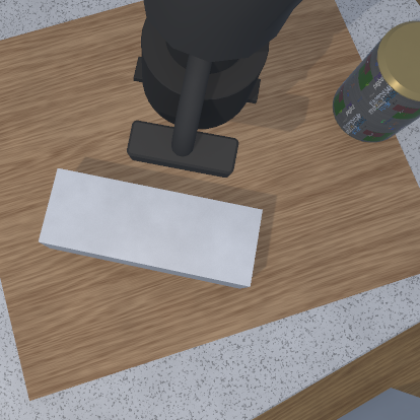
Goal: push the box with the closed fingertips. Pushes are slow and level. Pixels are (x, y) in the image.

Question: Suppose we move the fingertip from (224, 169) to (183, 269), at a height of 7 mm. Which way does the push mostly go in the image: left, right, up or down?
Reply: down

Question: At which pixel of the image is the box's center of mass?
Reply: (151, 229)

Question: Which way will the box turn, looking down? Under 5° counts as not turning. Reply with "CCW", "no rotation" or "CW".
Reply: CW
